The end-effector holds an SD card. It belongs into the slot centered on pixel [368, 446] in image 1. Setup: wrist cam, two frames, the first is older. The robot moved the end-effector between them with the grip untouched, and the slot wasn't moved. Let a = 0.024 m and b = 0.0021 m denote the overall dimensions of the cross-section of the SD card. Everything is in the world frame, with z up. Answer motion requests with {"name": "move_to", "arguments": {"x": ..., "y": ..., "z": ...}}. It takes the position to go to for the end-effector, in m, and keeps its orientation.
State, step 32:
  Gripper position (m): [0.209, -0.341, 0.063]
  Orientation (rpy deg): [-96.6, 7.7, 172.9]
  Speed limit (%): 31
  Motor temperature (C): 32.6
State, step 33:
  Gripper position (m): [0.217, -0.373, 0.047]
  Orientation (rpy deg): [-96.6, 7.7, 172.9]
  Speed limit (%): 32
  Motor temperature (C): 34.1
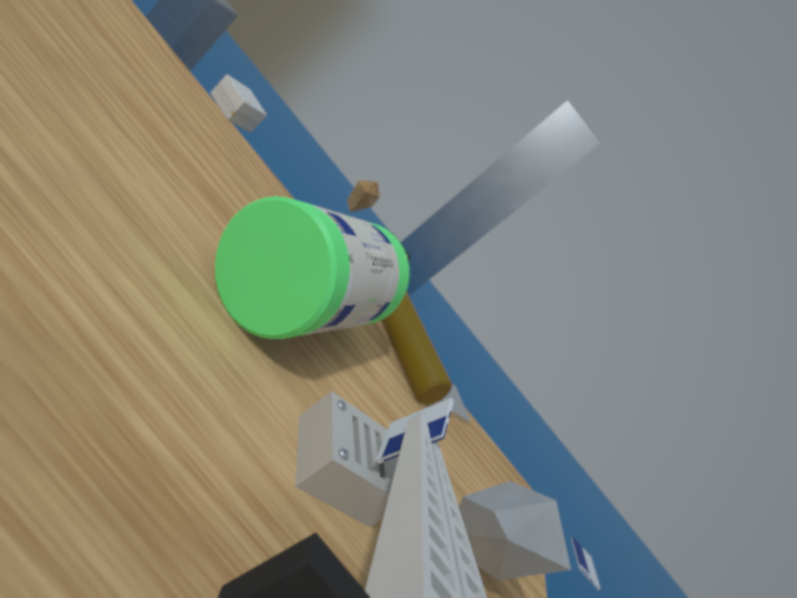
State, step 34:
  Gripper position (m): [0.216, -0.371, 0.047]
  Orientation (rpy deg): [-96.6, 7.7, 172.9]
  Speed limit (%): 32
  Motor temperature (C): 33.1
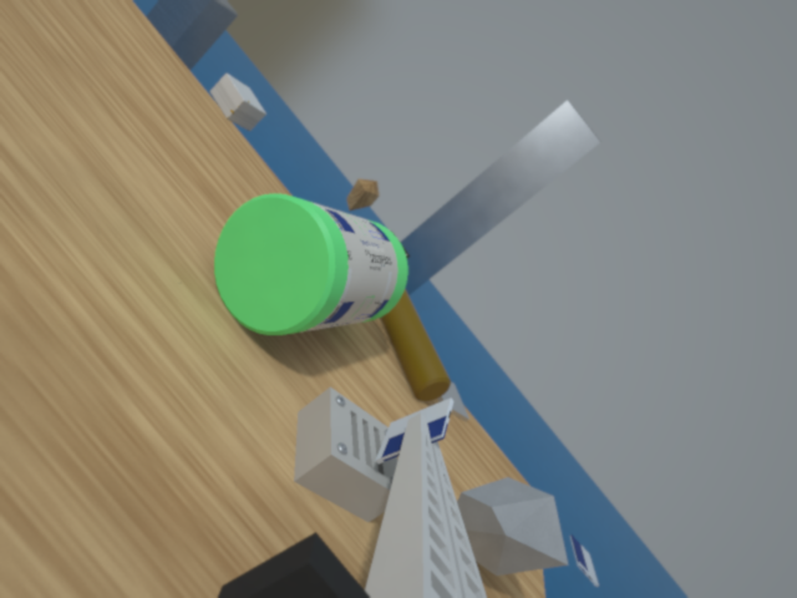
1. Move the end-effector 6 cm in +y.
{"name": "move_to", "arguments": {"x": 0.216, "y": -0.311, "z": 0.047}}

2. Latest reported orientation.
[-96.6, 7.7, 172.9]
